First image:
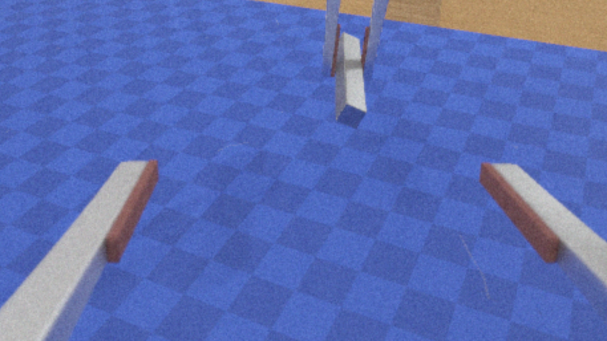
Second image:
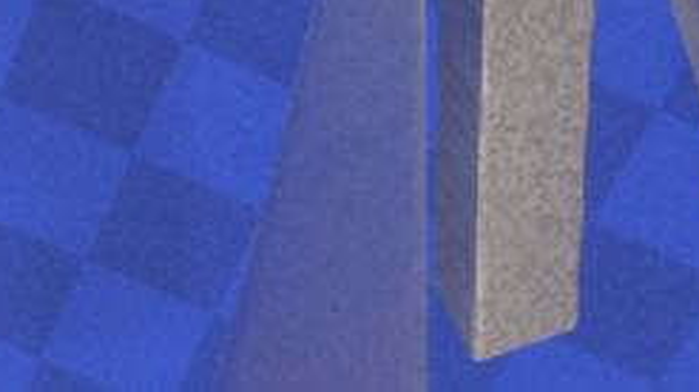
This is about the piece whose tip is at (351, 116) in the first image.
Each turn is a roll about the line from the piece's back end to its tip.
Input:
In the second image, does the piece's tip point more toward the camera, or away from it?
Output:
Away

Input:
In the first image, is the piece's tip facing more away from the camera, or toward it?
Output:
Toward

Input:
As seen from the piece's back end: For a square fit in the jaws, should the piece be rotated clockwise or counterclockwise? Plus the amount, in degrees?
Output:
Clockwise, 21.3°
